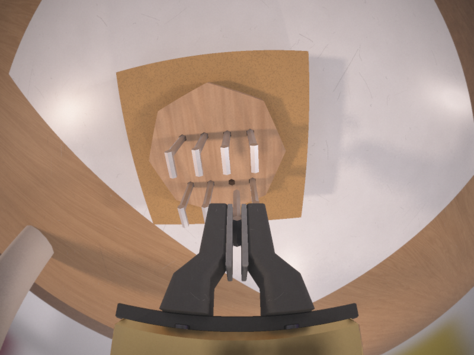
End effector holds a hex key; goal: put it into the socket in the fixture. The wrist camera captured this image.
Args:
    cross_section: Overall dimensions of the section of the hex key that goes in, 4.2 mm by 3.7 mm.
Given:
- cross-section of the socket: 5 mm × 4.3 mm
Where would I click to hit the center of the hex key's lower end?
(236, 192)
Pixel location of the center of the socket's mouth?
(231, 182)
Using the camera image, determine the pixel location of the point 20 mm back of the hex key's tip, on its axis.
(236, 208)
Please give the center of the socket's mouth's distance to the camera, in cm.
14.0 cm
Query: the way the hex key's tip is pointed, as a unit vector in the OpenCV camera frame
[-0.01, -0.32, 0.95]
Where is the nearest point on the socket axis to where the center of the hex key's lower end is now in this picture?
(231, 197)
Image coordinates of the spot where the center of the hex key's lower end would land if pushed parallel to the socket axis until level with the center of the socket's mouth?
(236, 178)
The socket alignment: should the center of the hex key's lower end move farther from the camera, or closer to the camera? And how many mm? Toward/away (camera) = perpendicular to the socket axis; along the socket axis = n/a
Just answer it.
3.2 mm farther
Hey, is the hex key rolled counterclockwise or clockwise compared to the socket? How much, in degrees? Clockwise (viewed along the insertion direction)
Can't tell exactly from this view: somewhere between 37.0° clockwise and 4.0° counterclockwise. I'd look again from closer, or from another side.
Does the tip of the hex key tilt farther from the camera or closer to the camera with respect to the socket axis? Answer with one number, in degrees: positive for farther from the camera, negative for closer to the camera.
8.7
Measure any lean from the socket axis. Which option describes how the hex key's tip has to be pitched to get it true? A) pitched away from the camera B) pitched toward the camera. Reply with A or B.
B
